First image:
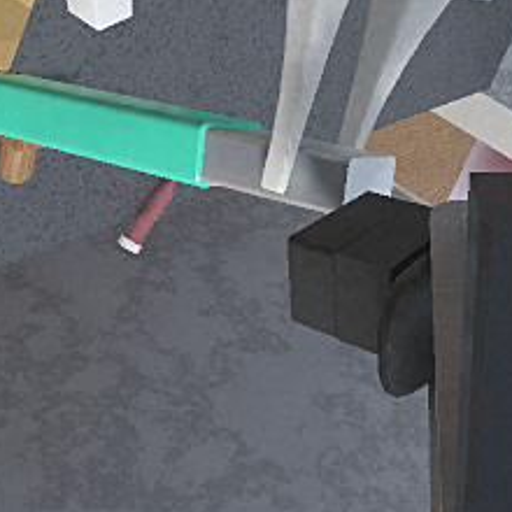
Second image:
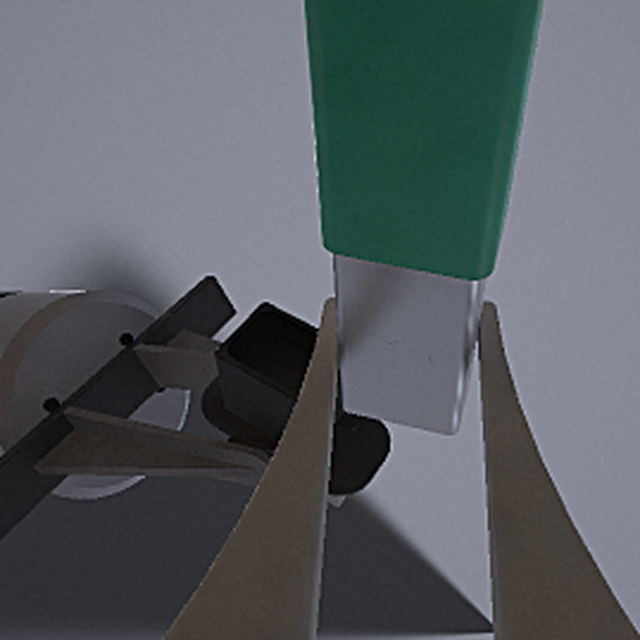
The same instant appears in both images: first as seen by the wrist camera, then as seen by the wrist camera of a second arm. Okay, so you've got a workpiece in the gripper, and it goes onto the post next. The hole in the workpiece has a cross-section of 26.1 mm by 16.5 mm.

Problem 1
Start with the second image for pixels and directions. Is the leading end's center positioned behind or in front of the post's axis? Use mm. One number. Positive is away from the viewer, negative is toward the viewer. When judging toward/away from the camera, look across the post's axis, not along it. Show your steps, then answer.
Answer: The second image: leading end at (288, 352), post at (406, 395)
The first image: leading end at (331, 253), post at (370, 186)
Let g be the gap along the axis, d the offset away from the second image's camera, and s the offset to the right in the second image
s ≈ -24.9 mm
In the second image it looks -8.2 mm out along the axis: 0.58 g - 0.8 d - 0.12 s = -8.2
In the first image it looks -4.9 mm out along the axis: 0.88 g - 0.08 d + 0.46 s = -4.9
Solving: g = 9.3 mm, d = 20.8 mm
Answer: 20.8

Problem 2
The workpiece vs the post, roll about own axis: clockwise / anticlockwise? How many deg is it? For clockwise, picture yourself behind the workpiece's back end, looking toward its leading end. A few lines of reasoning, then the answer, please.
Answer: Across its leading end, its midline runs from (238, 325) to (341, 381)
Matched to the post, that would run from (229, 337) to (349, 368)
So it's rolled about 16° anticlockwise
Answer: 16 deg anticlockwise
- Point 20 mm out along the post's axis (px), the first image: (442, 202)
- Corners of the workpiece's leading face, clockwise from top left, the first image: (285, 237), (369, 188), (369, 267), (290, 324)
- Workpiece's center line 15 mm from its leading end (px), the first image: (391, 272)
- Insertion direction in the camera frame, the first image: [-0.88, -0.25, 0.41]
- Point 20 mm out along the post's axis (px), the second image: (403, 446)
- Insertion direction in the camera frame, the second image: [0.01, -0.66, -0.75]
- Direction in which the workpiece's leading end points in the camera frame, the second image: [0.05, -0.64, -0.77]
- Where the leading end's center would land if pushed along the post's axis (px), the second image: (285, 325)
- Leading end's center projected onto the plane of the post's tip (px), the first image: (295, 243)
